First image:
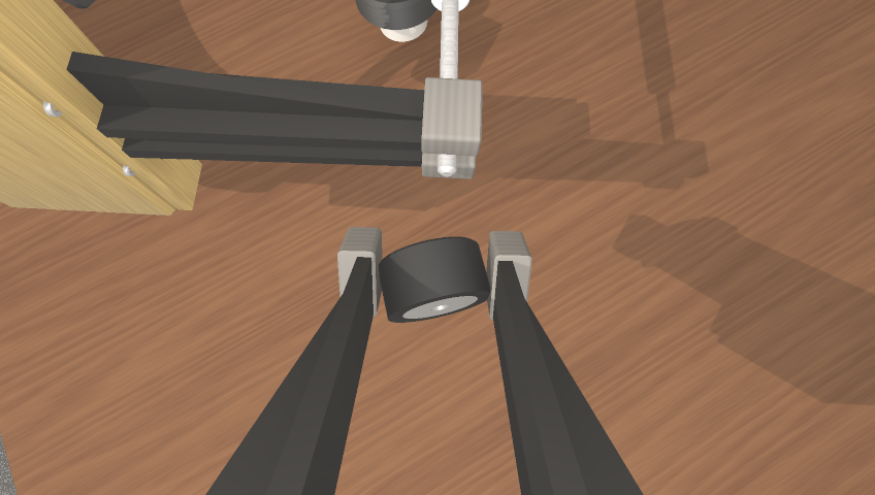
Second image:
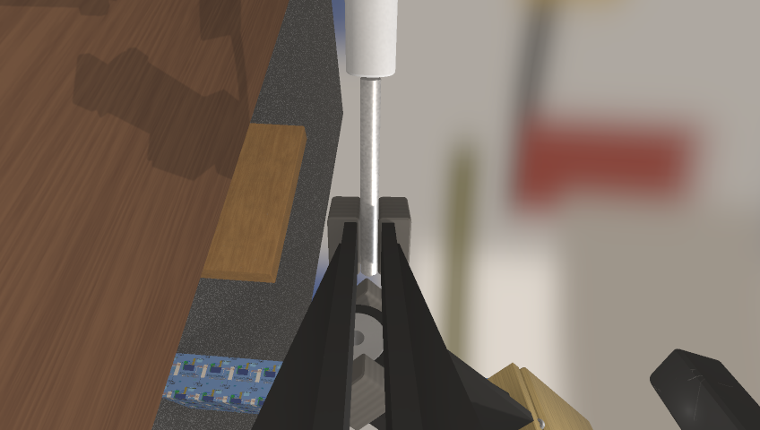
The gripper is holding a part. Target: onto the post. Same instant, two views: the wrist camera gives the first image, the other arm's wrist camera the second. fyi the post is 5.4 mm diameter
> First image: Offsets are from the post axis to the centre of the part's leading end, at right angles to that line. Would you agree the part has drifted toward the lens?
No
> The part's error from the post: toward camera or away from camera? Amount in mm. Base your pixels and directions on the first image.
Away from camera, 4.2 mm.
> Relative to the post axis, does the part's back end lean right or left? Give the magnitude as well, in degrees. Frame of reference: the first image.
right, 15 degrees
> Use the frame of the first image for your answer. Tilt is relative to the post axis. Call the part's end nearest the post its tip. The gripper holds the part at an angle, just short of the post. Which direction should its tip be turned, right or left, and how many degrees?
Right, 15 degrees
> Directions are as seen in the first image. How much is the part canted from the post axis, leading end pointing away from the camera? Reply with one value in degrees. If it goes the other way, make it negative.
0
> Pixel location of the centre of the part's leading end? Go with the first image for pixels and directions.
(427, 255)
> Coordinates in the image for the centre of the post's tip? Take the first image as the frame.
(446, 174)
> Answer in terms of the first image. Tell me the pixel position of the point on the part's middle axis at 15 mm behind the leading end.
(440, 307)
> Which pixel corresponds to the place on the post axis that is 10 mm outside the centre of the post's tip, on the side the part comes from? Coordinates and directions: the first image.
(446, 206)
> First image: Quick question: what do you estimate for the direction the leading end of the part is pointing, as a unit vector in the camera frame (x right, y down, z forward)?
[-0.23, -0.93, 0.30]
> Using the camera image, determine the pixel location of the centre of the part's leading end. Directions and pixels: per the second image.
(355, 337)
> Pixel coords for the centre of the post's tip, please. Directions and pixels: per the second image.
(369, 274)
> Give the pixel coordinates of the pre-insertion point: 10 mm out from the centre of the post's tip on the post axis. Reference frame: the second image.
(368, 298)
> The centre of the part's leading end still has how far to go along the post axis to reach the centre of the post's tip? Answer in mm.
23.0 mm
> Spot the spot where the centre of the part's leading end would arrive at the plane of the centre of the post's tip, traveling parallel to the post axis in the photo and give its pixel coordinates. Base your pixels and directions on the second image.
(355, 282)
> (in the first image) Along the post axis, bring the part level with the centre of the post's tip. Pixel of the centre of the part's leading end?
(430, 180)
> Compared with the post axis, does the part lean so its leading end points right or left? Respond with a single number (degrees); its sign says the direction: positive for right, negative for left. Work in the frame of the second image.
0
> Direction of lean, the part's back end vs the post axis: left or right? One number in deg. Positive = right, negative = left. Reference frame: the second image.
0
